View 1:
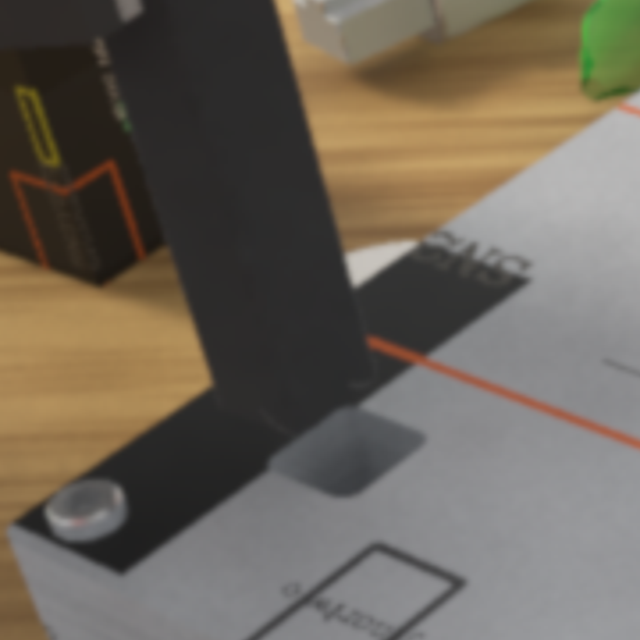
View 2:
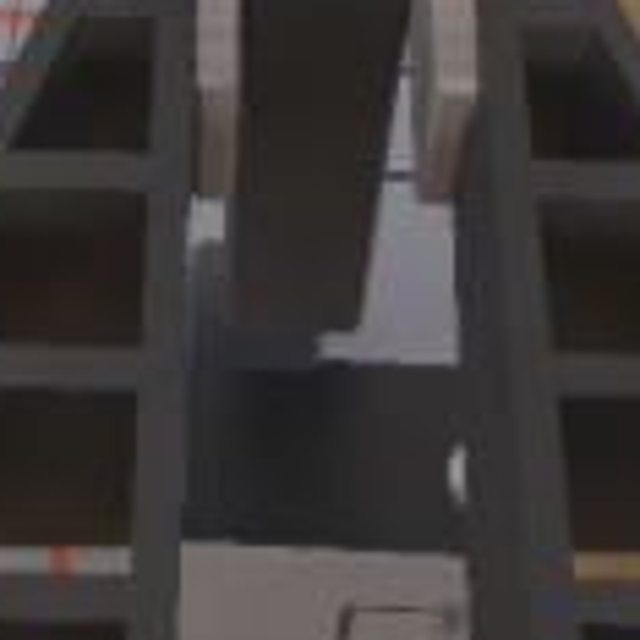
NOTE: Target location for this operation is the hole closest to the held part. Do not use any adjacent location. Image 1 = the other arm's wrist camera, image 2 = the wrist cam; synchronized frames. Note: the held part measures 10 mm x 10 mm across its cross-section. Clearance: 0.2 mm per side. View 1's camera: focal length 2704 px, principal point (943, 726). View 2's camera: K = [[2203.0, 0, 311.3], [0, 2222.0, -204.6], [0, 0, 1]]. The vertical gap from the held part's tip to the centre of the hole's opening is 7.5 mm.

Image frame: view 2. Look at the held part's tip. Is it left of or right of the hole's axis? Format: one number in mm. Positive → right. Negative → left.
2
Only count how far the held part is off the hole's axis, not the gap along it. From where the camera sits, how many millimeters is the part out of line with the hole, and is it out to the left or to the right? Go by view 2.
2 mm, to the right
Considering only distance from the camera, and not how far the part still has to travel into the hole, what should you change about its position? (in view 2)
Move it farther from the camera
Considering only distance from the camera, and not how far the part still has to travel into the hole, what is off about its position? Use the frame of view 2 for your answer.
It is too close to the camera
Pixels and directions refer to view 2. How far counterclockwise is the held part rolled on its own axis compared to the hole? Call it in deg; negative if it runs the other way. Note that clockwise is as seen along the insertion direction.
2.4
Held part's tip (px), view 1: (298, 389)
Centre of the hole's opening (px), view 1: (347, 451)
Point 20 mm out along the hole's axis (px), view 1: (288, 245)
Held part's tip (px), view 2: (293, 268)
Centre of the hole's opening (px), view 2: (256, 304)
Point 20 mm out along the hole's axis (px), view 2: (265, 171)
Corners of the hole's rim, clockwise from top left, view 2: (192, 237), (327, 244), (323, 373), (182, 365)
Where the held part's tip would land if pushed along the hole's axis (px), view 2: (288, 315)
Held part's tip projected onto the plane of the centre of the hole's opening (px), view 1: (320, 464)
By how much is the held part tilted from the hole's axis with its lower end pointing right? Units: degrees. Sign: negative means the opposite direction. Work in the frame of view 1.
0.0
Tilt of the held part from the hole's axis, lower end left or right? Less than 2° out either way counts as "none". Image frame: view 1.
none
